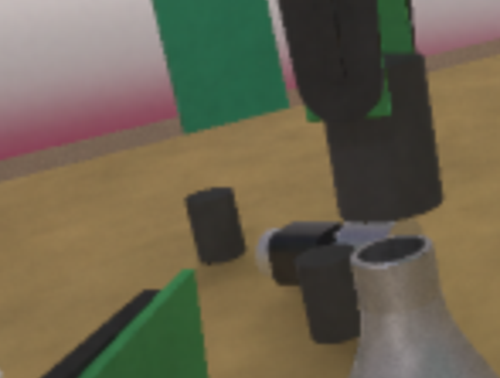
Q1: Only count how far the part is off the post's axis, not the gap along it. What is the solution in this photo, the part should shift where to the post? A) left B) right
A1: A
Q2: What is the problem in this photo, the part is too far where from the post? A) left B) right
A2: B
